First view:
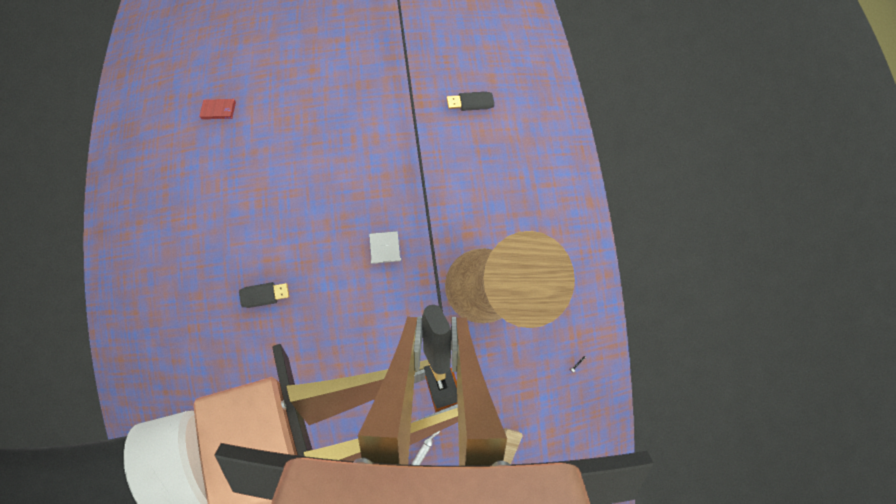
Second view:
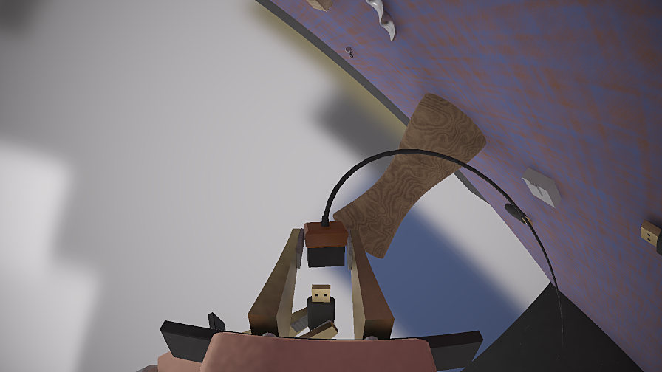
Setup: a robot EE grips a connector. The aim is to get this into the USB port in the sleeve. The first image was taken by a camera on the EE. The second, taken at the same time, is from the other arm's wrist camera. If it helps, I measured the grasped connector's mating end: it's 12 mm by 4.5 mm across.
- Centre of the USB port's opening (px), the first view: (440, 379)
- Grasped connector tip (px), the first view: (436, 370)
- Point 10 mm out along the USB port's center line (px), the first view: (437, 371)
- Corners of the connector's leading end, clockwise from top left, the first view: (427, 362), (436, 359), (445, 378), (437, 381)
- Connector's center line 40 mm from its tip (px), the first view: (436, 325)
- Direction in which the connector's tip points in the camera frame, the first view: [-0.02, 0.70, 0.71]
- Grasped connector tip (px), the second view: (321, 286)
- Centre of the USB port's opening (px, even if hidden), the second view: (325, 261)
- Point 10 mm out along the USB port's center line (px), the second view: (325, 275)
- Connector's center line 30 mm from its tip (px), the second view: (321, 318)
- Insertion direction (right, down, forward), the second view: [0.01, -0.98, -0.22]
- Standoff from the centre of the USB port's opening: 18 mm
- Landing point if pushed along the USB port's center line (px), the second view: (320, 262)
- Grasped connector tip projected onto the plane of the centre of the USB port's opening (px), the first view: (441, 383)
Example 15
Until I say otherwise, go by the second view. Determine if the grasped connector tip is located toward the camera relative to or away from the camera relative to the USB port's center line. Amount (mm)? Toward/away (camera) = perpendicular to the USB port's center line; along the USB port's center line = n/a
0 mm
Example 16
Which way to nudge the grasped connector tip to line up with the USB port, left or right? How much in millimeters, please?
Right, 3 mm
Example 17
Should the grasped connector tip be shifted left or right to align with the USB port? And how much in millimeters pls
Right, 3 mm
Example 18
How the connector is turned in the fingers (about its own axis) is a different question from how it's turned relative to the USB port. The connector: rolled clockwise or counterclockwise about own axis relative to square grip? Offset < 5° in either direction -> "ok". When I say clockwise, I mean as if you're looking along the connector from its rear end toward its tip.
Counterclockwise
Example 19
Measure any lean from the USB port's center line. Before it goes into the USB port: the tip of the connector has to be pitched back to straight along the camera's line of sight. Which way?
Away from the lens
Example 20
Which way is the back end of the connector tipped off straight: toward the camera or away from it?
The back end is tipped away from the camera.
